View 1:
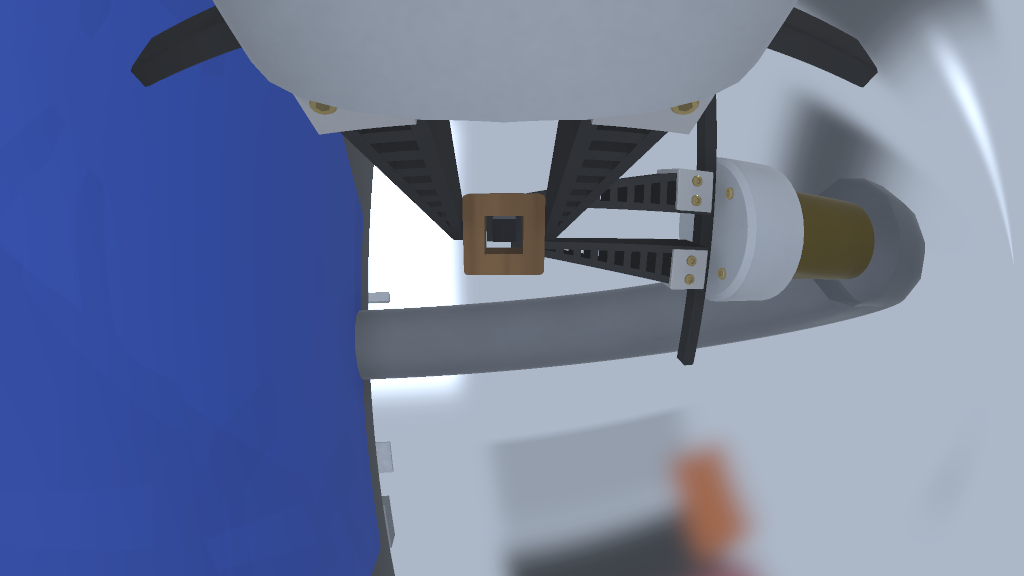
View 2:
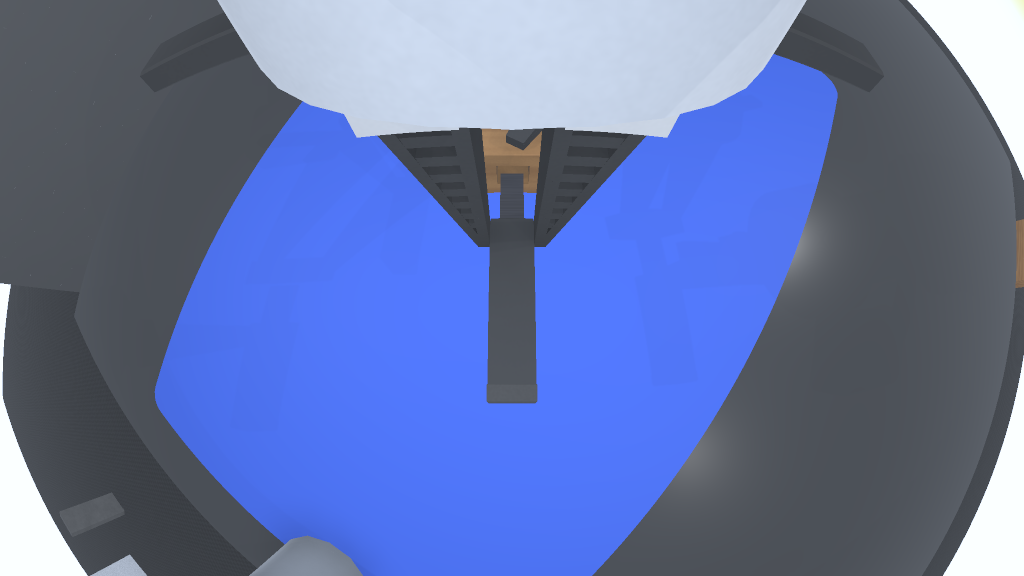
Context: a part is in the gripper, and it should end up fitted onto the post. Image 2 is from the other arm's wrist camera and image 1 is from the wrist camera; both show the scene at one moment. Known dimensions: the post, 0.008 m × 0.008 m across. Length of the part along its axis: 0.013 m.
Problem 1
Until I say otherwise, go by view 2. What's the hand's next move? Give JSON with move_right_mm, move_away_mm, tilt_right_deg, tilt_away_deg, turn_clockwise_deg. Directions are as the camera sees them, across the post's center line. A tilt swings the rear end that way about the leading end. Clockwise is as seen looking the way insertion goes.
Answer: {"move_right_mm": -0.4, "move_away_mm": -0.2, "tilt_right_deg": 0, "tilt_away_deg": 0, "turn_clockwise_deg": 0}
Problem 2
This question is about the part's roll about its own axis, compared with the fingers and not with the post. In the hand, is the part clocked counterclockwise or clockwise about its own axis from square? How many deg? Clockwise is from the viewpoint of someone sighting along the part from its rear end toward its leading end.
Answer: 0°
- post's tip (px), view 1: (504, 230)
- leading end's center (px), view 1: (503, 230)
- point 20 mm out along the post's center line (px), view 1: (504, 239)
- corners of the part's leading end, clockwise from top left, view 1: (466, 193), (541, 193), (540, 266), (467, 266)
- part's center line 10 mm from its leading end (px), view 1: (503, 234)
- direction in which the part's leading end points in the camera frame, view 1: [-0.02, -0.27, 0.96]
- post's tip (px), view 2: (512, 178)
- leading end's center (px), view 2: (512, 175)
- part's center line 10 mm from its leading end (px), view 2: (512, 153)
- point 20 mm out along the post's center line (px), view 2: (512, 136)
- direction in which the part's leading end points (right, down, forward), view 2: [0.00, 0.96, -0.29]
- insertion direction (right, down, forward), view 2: [0.00, 0.96, -0.29]
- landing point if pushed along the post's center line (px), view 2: (513, 179)
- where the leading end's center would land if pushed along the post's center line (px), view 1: (503, 229)
